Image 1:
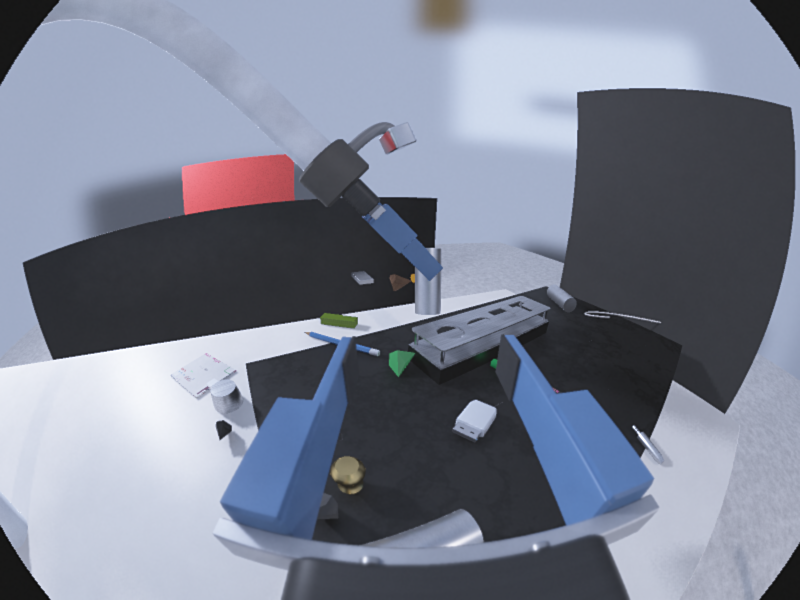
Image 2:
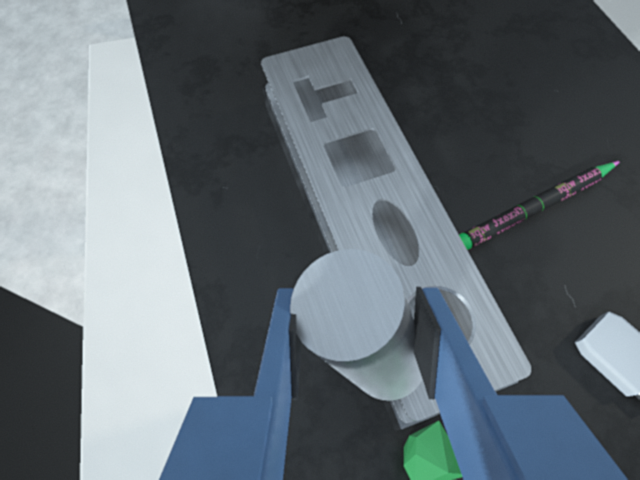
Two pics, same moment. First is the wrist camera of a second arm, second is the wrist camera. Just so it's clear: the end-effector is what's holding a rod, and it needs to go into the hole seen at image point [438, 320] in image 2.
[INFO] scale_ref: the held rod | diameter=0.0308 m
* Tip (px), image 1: (427, 312)
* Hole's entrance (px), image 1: (450, 331)
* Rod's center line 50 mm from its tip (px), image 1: (428, 270)
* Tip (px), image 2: (387, 360)
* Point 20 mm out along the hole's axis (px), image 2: (449, 308)
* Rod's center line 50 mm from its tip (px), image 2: (364, 328)
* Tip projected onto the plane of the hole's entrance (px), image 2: (383, 366)
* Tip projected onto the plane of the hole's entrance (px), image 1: (427, 322)
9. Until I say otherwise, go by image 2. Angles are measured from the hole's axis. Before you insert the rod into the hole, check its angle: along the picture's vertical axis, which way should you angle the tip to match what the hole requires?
Up
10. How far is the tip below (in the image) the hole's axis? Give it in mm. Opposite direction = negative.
20.2
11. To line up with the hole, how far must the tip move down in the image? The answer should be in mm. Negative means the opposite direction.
-20.2
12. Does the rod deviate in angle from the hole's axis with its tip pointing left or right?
Right
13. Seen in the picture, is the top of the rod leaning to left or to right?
left
